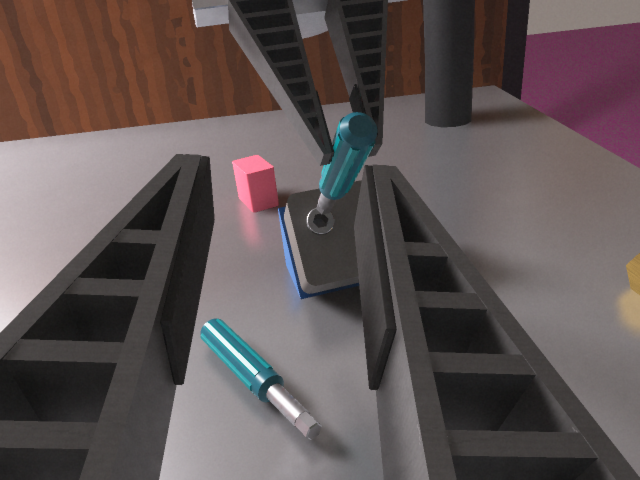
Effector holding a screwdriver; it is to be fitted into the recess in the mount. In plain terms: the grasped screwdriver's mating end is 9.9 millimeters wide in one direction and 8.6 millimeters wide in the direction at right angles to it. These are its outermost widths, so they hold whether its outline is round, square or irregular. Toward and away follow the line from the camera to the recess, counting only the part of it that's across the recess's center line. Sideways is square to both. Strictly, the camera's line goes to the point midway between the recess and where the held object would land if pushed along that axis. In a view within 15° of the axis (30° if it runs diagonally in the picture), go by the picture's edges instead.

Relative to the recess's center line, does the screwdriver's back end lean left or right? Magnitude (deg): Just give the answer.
0 degrees
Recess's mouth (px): (320, 220)
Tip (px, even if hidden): (323, 207)
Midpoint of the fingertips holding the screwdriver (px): (350, 155)
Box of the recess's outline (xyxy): [313, 213, 328, 227]
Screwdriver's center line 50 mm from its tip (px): (336, 178)
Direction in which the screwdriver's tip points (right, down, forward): [-0.13, 0.26, 0.96]
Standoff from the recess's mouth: 18.3 mm
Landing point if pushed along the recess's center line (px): (319, 216)
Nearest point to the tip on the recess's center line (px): (324, 211)
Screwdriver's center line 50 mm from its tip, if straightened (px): (336, 178)
